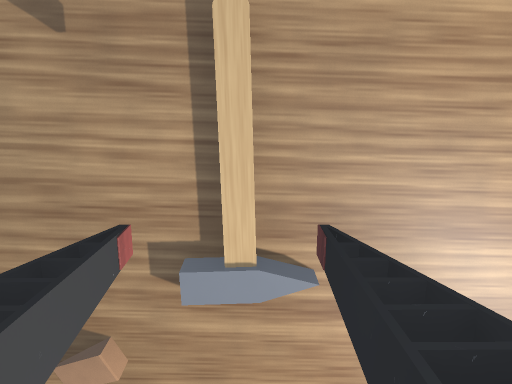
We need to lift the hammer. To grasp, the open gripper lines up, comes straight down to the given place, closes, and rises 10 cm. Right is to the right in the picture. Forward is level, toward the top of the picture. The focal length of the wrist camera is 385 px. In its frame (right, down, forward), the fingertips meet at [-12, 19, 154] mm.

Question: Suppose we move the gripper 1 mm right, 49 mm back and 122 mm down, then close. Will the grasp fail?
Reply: No.
